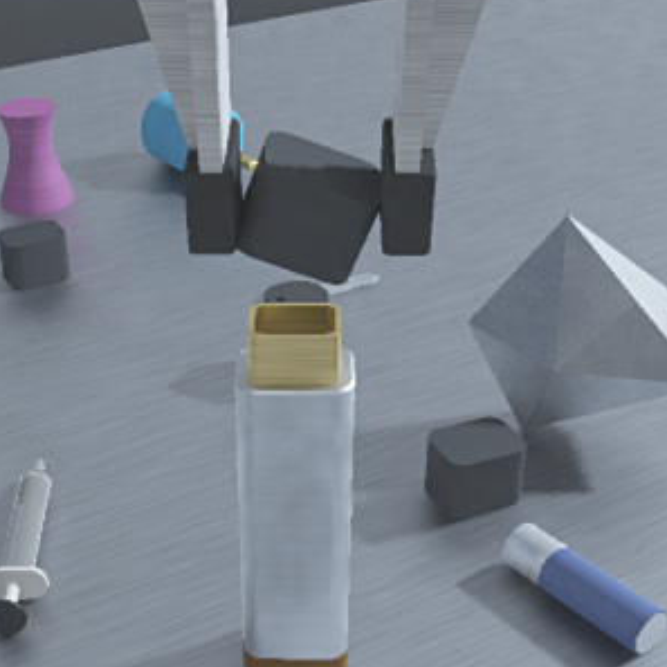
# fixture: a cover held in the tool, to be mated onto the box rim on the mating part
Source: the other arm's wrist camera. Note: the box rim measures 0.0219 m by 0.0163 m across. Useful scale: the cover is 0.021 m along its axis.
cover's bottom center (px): (291, 247)
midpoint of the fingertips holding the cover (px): (309, 224)
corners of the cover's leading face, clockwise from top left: (237, 206), (347, 244), (347, 291), (230, 251)
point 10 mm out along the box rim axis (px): (294, 281)
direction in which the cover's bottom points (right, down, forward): [-0.32, 0.75, 0.58]
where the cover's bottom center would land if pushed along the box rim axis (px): (291, 318)
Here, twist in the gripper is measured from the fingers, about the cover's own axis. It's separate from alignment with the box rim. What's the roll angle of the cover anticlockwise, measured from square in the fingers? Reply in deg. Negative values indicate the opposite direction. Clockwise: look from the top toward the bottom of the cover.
-0.6
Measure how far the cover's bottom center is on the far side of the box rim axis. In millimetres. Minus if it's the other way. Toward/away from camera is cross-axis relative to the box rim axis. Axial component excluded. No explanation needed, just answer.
+0.3
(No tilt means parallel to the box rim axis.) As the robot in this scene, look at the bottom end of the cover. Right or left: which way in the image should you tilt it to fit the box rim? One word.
right
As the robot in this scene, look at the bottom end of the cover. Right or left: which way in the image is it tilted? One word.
left
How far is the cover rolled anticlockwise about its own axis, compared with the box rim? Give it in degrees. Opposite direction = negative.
-0.9
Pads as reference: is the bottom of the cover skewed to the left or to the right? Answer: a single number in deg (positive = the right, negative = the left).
-20.6
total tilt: 21.0°
